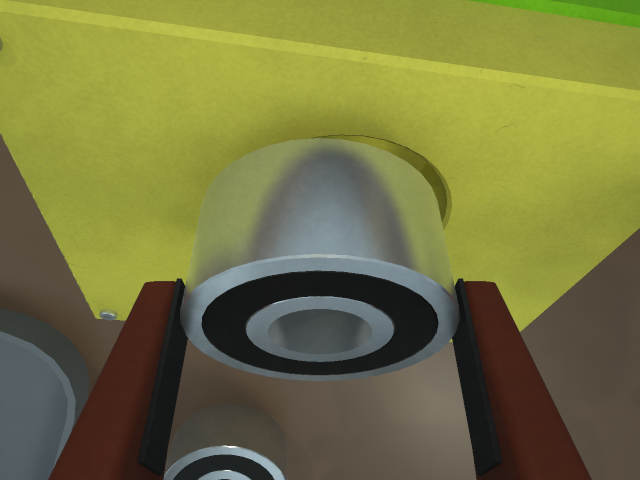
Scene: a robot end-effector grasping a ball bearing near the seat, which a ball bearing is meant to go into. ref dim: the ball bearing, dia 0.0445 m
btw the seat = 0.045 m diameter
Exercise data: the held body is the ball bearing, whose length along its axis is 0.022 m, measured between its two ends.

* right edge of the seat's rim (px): (445, 217)
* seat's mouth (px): (339, 219)
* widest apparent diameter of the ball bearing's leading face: 237 px
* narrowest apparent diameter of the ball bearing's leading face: 149 px
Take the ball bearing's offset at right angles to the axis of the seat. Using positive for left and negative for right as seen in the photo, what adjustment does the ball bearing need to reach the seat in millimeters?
-4 mm
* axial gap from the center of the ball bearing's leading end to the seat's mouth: 8 mm
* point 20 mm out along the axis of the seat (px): (342, 302)
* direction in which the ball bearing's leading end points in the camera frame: [0.00, -0.80, 0.60]
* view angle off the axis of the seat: 51°
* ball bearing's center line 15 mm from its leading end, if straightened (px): (320, 297)
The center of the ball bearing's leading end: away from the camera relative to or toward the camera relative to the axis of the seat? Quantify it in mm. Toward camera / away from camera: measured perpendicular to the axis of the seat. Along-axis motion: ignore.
toward, 7 mm
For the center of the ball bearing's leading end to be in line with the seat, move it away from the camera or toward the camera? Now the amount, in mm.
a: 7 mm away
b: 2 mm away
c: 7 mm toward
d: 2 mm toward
a
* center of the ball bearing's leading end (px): (320, 228)
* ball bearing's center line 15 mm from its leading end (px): (320, 297)
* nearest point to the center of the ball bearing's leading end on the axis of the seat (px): (340, 250)
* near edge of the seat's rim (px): (340, 138)
